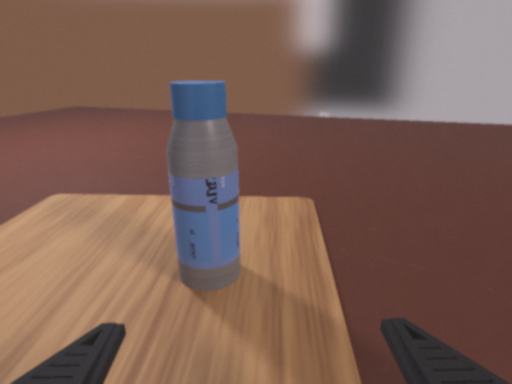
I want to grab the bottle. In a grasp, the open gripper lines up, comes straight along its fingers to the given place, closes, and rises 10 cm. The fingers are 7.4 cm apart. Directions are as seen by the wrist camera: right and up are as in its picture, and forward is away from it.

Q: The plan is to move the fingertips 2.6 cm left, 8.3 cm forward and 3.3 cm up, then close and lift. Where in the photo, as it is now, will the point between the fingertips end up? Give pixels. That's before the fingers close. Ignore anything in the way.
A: (205, 203)

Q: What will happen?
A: A finger catches its edge, and pushes it aside.

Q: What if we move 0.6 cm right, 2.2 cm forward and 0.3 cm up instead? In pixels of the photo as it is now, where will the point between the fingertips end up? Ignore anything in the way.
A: (271, 291)

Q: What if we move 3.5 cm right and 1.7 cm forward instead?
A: (356, 305)

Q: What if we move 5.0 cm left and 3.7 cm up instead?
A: (81, 198)

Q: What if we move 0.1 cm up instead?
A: (253, 320)
